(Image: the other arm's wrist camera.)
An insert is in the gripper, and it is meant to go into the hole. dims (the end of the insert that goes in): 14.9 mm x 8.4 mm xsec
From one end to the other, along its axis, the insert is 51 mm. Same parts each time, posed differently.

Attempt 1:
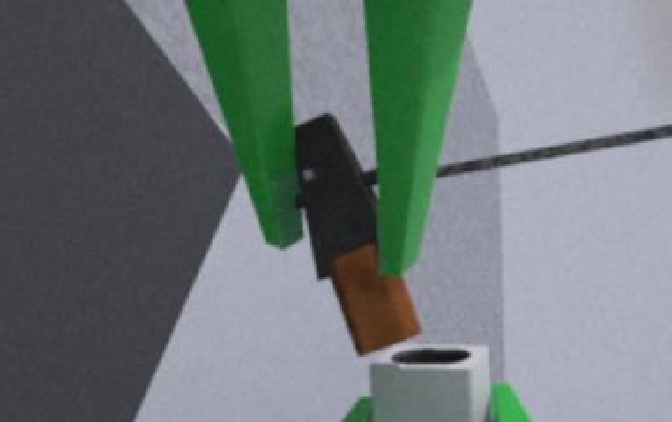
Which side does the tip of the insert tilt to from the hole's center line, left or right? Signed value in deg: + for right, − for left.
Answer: 17

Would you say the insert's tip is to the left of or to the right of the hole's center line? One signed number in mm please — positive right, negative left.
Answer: -9

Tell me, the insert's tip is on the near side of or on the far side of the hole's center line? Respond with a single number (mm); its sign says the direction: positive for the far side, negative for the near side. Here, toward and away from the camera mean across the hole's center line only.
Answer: -8

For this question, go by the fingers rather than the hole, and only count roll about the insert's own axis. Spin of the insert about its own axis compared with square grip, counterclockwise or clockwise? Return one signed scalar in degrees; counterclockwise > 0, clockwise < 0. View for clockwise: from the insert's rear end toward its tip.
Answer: 12
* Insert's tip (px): x=390, y=344
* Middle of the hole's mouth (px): x=430, y=356
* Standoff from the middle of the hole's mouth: 6 mm

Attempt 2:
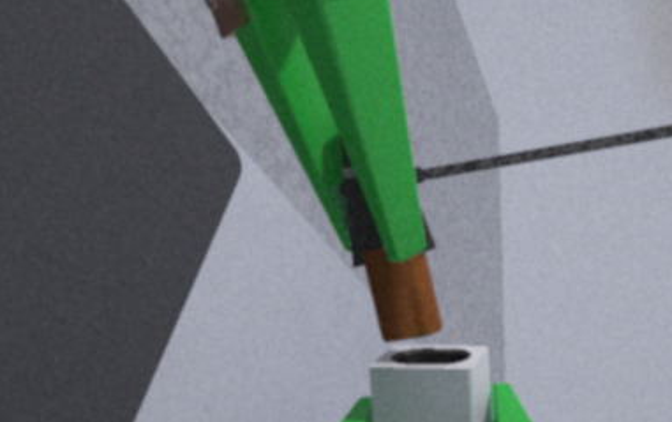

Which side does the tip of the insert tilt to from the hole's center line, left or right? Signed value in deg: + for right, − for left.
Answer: 10

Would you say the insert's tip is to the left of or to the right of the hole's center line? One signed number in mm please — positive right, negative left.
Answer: -4

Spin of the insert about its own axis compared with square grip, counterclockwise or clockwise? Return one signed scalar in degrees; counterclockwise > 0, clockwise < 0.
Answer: 31
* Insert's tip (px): x=413, y=334
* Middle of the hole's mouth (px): x=430, y=356
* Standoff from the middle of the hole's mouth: 5 mm

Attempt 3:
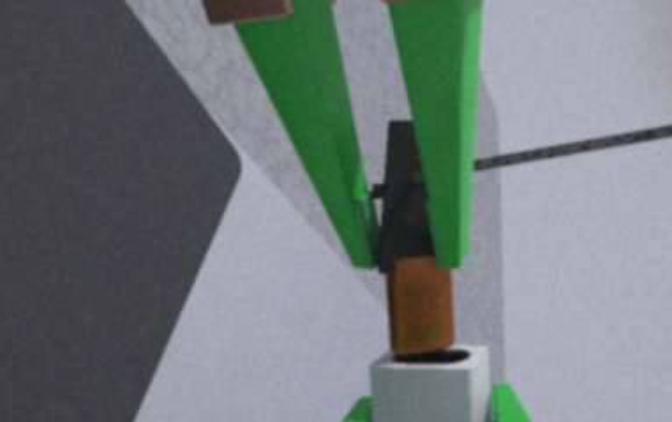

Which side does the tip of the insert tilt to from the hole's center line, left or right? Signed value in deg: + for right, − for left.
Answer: 0

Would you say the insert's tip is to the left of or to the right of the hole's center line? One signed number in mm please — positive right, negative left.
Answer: -2

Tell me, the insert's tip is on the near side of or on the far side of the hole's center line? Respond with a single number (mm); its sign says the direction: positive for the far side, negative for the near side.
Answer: 1

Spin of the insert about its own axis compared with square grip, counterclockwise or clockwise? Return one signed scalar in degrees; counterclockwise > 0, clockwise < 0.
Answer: 31
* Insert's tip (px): x=423, y=346
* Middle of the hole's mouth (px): x=430, y=356
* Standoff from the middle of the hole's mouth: 2 mm

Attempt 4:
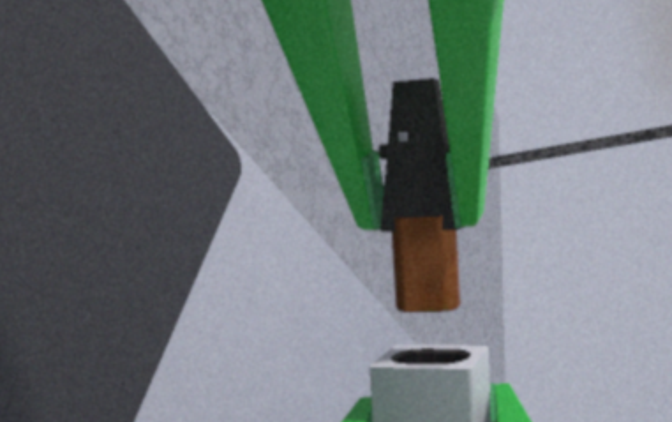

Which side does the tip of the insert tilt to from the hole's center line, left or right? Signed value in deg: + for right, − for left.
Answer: 0

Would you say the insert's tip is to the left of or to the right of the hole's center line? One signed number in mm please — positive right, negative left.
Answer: 0

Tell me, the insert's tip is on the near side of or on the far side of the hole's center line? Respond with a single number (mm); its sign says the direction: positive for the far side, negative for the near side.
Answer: 0

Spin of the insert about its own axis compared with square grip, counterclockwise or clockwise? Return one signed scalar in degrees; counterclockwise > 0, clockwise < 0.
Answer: 0
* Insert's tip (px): x=428, y=308
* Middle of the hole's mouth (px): x=430, y=356
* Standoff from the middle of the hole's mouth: 11 mm

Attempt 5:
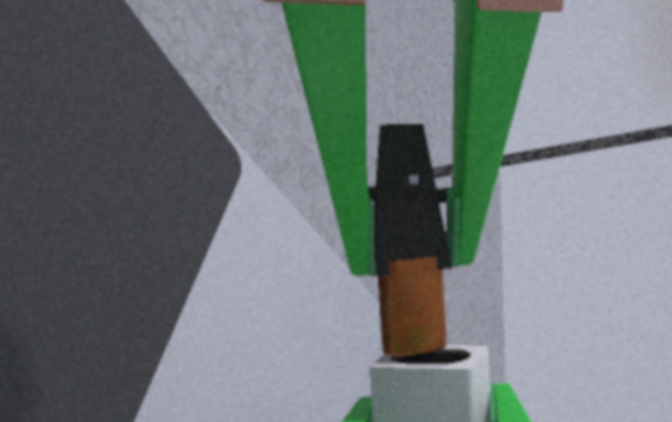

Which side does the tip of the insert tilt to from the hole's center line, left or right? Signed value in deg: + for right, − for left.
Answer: 0

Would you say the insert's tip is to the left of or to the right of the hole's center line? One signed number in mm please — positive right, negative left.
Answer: -3

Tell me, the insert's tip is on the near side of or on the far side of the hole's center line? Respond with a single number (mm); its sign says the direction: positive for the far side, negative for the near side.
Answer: 1

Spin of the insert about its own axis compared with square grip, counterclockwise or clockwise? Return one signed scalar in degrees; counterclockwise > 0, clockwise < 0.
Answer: 0
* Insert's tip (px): x=415, y=349
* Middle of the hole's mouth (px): x=430, y=356
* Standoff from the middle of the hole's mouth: 2 mm

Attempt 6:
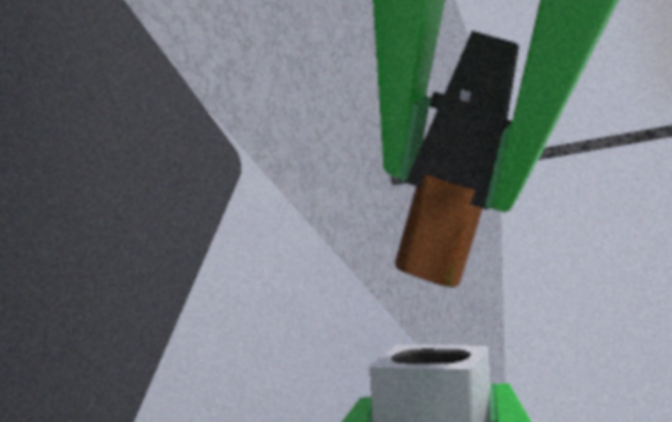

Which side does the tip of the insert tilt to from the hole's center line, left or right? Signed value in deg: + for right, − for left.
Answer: -19

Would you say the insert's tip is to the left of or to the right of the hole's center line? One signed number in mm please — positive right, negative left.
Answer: 0

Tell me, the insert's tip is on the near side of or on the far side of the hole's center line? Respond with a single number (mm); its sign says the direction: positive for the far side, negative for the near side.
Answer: -8

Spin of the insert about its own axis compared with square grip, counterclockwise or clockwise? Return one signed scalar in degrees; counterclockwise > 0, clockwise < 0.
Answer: 0
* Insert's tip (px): x=426, y=275
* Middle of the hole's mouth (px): x=430, y=356
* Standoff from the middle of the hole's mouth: 20 mm

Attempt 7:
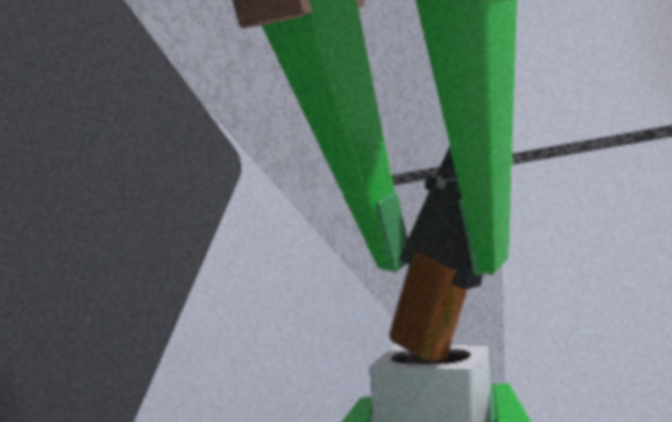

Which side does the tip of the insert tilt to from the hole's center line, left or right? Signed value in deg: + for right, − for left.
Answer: -19

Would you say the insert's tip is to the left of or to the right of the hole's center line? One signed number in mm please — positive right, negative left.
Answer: -3

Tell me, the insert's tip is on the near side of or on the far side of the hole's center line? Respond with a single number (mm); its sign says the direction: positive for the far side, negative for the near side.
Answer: -1

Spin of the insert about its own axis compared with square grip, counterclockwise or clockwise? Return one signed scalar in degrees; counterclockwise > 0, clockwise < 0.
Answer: 1
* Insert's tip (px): x=417, y=346
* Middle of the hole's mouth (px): x=430, y=356
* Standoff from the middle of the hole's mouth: 3 mm

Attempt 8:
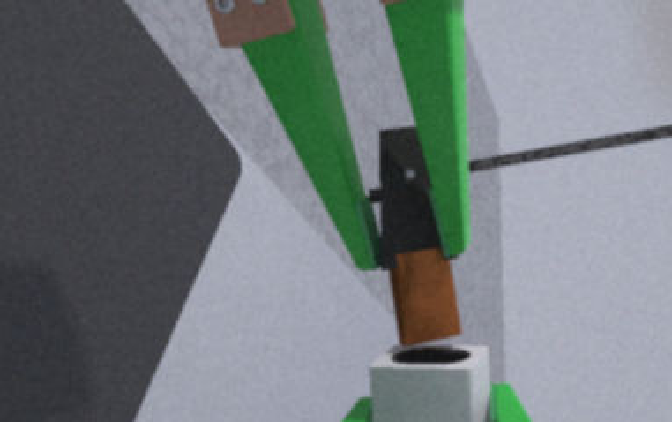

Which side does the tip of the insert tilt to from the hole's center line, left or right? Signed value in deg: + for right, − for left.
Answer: 6

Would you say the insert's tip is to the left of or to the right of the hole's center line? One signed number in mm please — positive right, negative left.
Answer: 0

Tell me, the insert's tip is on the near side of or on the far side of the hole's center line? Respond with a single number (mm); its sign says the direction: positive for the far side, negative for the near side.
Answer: 6

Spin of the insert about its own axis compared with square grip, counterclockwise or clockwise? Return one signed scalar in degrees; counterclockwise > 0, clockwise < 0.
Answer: 26
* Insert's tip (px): x=431, y=339
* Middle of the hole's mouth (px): x=430, y=356
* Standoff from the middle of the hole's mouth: 2 mm
